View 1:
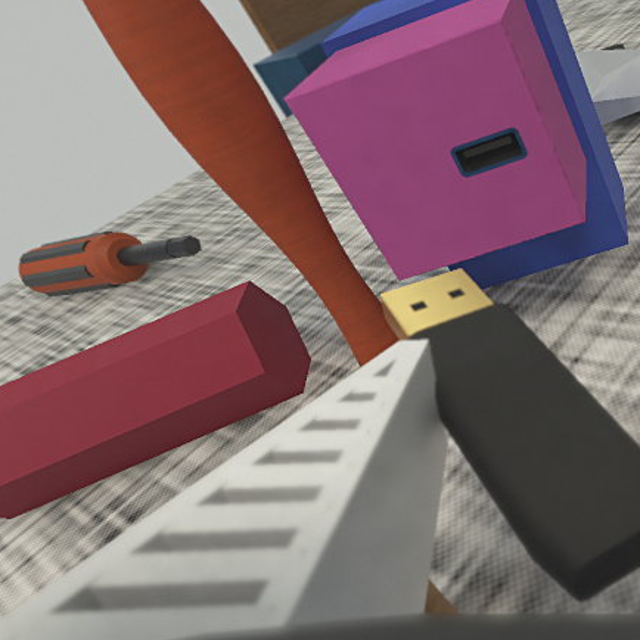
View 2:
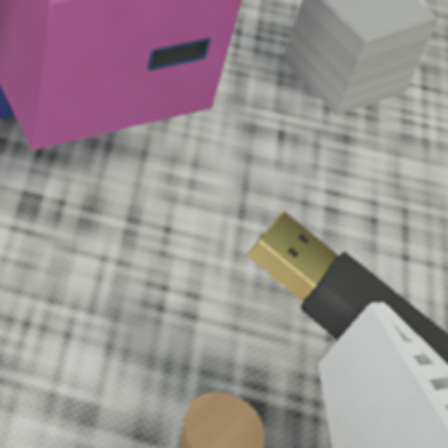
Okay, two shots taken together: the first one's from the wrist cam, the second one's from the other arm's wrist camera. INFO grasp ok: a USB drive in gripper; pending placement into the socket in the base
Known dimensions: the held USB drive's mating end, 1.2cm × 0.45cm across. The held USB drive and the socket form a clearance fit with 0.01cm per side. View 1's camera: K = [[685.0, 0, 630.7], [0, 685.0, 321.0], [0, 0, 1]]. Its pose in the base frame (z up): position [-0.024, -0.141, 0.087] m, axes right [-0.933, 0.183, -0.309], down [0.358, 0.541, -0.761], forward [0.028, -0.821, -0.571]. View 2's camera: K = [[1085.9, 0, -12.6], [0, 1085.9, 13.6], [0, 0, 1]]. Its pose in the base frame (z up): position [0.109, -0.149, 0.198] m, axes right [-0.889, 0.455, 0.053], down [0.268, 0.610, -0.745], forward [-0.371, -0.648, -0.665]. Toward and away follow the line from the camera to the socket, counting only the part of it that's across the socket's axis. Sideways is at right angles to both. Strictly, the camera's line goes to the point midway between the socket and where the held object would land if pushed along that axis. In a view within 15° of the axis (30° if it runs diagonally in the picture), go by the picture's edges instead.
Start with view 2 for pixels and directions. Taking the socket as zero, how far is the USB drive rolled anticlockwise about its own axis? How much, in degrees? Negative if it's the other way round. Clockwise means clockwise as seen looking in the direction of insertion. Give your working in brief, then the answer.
Across its tip, its midline runs from [258, 240] to [271, 223]
Matched to the socket, that would run from [260, 237] to [269, 226]
So it's rolled about 19° clockwise
So: -19
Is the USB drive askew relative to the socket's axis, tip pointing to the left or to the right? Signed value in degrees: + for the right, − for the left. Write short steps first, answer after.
Tip at [264, 231]
10 mm back along its center line: [311, 270]
If it were straight, that would be at [294, 278]
The difference has a component of 18.6 px to the right
At about 5.87 px/mm, that's 18.6 / 5.87 = 3.2 mm
Its back end leans asin(3.2 / 10) = 19° that way, so its tip points to the left
So: -19
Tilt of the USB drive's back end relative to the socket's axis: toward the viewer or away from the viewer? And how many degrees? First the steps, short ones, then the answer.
If it were straight, the USB drive would be seen about 63° from end-on
It's seen about 90° from end-on
Its back end leans 90 - 63 = 27° away from the viewer, so its tip points toward the viewer
So: 27° away
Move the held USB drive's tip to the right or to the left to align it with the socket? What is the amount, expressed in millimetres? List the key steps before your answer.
Tip at [264, 231], socket at [179, 54]
Gap along the axis ≈ 44.1 mm
Pushed straight in, it lands at [156, 63]
Its miss has a component of 23.6 px to the left
Scale that way ≈ 4.92 px/mm
Offset = 23.6 / 4.92 = 4.8 mm
So: 4.8 mm right
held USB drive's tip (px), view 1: [424, 293]
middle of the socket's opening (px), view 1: [489, 152]
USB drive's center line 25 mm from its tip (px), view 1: [505, 395]
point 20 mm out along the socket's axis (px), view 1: [474, 199]
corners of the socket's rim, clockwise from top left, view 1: [454, 151], [513, 131], [523, 154], [465, 173]
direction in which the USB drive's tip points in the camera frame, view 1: [-0.58, -0.51, 0.64]
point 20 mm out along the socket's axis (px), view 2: [225, 123]
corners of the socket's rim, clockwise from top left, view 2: [153, 51], [207, 40], [203, 57], [150, 68]
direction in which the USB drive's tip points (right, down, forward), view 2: [-0.73, -0.60, 0.31]
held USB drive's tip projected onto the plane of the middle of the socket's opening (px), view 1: [468, 166]
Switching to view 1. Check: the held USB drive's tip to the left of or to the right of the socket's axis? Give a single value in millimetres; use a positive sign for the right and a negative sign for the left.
-2.8
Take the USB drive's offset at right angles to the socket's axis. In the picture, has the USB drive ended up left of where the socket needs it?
Yes
